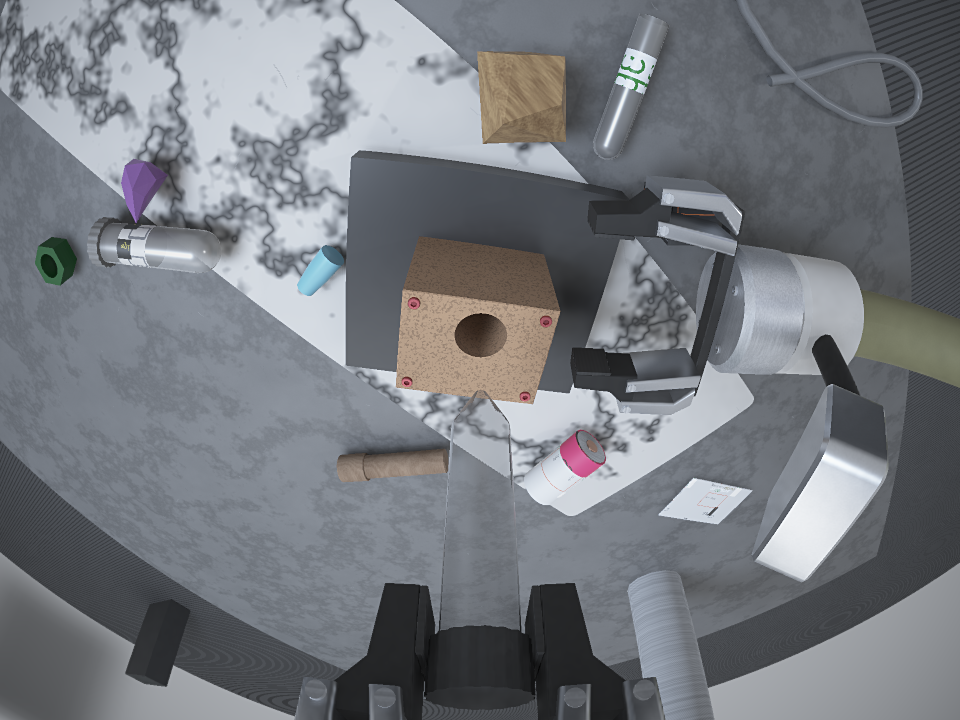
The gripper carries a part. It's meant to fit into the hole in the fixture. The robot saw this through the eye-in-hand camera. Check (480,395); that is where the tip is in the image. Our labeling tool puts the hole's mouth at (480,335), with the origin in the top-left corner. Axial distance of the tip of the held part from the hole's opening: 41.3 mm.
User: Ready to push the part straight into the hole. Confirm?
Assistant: Yes. It's lined up and straight, so guide it straight in.

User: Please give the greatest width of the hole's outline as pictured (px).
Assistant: 53 px

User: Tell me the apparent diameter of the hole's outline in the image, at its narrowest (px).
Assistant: 44 px

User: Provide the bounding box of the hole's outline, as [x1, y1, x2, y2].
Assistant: [454, 313, 507, 357]

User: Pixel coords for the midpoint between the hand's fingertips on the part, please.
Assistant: (479,606)

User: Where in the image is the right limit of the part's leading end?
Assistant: (487,395)

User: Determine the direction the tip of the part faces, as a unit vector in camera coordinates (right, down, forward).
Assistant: [0.00, -0.59, 0.81]

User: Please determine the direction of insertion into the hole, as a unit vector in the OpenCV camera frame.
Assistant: [0.00, -0.59, 0.81]

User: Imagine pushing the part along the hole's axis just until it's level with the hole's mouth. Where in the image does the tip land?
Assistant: (480,335)

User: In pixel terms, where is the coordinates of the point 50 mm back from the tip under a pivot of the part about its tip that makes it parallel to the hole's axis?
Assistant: (481,500)
